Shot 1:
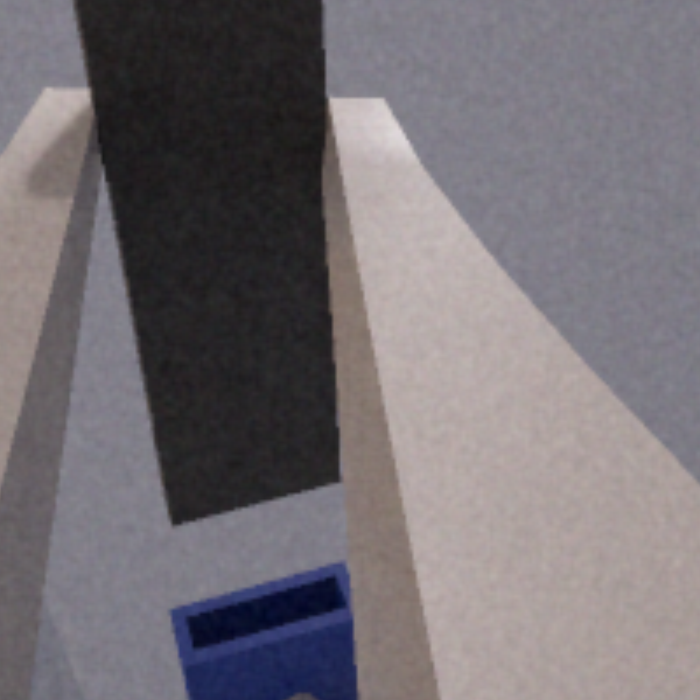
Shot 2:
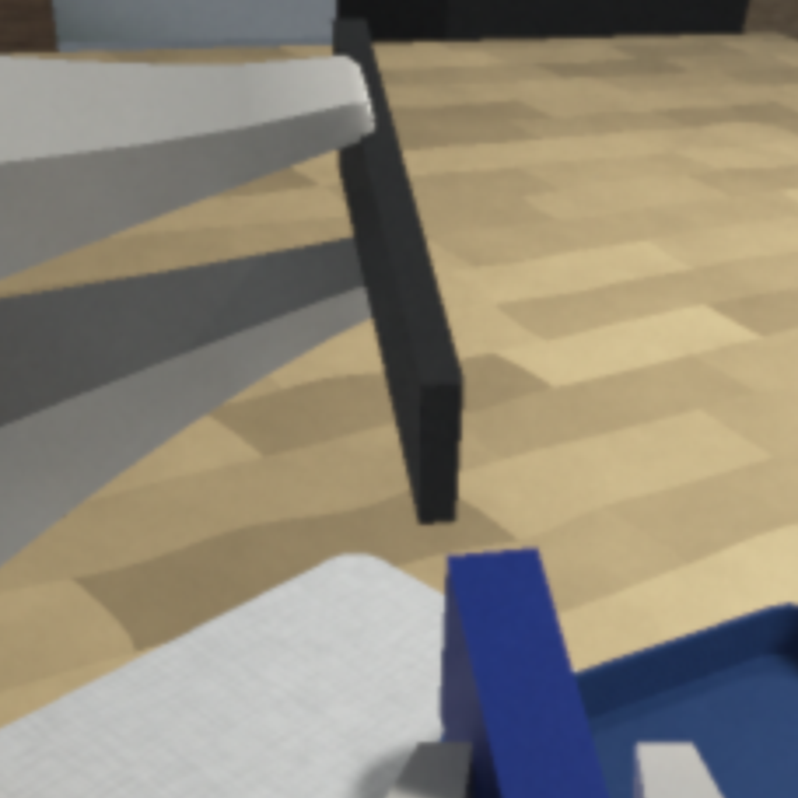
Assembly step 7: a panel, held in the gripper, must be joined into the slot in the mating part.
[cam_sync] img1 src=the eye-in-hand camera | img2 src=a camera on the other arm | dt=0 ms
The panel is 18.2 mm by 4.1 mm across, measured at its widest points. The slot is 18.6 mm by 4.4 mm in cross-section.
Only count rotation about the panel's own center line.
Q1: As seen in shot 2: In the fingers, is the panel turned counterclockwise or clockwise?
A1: Clockwise
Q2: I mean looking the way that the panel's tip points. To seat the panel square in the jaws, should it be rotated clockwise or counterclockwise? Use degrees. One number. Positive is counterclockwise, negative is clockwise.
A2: -16
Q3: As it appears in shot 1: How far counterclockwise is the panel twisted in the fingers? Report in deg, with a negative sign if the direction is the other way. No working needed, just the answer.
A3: 16
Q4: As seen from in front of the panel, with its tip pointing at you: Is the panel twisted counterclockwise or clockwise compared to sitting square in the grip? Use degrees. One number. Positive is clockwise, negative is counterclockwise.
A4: 16
